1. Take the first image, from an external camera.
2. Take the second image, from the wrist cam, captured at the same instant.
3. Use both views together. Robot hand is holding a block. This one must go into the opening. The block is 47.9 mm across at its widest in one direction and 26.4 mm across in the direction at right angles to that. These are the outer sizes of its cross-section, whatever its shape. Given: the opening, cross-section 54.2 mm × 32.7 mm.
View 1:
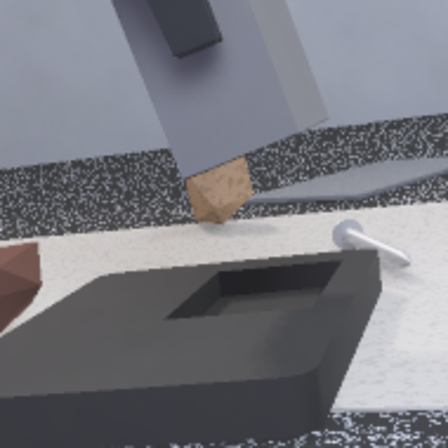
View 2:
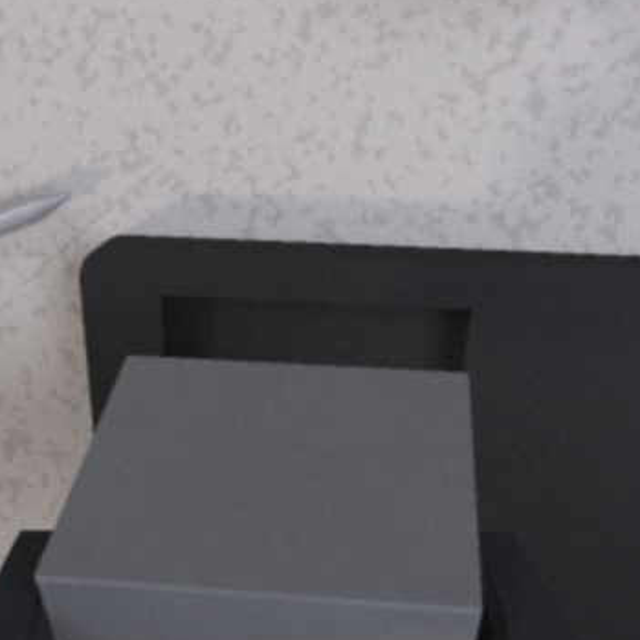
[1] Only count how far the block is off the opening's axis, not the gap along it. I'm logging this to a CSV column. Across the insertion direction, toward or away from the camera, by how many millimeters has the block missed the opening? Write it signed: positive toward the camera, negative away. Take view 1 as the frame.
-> 1.1
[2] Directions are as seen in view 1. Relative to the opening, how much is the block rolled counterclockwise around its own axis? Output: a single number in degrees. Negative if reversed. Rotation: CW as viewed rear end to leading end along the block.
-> 0.2
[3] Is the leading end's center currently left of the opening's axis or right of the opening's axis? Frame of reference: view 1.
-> Right
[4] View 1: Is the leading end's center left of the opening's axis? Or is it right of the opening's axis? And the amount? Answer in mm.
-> Right, 4.4 mm
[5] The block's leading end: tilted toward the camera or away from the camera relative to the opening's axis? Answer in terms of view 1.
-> Toward
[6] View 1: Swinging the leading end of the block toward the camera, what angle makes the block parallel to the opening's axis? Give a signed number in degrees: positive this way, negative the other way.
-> -3.2
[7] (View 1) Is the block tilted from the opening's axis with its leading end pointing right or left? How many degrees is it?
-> Right, 14.2 degrees
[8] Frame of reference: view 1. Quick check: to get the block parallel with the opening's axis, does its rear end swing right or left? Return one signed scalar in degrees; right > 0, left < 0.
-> 14.2
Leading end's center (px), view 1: [261, 147]
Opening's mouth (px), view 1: [260, 287]
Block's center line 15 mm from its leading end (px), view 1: [237, 84]
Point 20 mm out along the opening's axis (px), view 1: [249, 202]
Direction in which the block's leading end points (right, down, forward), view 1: [0.37, 0.91, 0.18]
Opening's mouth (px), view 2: [310, 391]
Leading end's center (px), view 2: [295, 437]
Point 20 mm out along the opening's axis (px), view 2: [300, 434]
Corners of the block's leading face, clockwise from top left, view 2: [127, 353], [468, 371], [446, 512], [149, 493]
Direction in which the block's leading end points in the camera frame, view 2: [0.12, -0.70, 0.71]
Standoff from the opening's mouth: 31.9 mm
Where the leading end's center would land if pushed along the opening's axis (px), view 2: [312, 367]
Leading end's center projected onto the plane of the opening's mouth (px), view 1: [278, 286]
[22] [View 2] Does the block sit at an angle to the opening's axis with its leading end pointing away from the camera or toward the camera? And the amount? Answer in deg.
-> Toward, 14.3 degrees
